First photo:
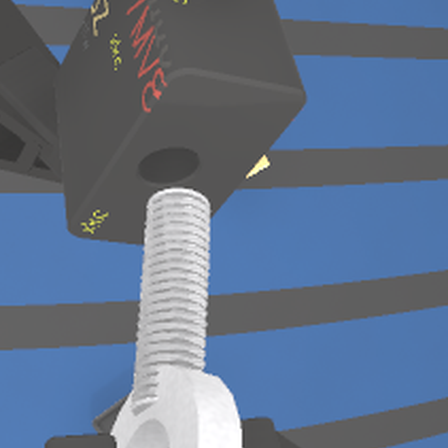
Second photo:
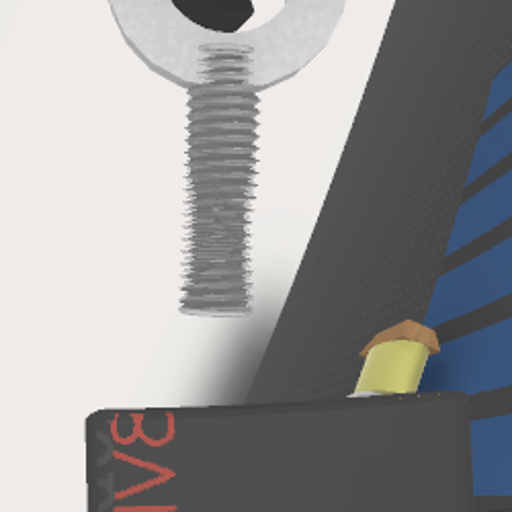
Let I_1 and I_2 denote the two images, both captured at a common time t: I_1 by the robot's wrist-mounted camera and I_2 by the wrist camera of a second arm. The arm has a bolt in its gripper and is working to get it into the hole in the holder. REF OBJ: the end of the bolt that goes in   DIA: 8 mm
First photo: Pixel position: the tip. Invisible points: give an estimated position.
(178, 204)

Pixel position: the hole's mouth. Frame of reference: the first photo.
(169, 168)

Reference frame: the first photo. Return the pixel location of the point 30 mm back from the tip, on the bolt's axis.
(164, 434)

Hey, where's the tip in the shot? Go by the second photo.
(215, 313)

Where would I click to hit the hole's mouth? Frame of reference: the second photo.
(267, 406)

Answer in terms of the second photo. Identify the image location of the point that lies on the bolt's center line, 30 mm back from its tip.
(225, 28)

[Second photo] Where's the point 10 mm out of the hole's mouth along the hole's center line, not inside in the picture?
(263, 313)

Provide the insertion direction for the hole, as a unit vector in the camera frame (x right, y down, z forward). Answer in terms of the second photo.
[0.03, 0.95, -0.31]

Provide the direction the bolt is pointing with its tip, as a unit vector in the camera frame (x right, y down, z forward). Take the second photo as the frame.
[-0.04, 0.99, -0.14]

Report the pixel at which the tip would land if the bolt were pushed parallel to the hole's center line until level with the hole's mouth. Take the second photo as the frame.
(219, 409)

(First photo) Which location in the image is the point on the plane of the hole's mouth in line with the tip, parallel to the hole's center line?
(167, 141)

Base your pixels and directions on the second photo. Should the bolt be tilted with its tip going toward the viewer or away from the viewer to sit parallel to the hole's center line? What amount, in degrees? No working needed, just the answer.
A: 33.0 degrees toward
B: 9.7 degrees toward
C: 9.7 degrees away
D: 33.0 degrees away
B

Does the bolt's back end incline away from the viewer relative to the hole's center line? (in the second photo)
No

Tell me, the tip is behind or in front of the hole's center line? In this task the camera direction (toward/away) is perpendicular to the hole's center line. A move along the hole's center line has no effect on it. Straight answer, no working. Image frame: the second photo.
In front

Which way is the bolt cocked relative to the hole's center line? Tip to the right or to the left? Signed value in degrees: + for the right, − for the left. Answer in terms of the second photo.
-5.0

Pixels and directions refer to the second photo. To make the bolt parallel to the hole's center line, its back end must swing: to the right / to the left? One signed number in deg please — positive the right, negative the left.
-5.0
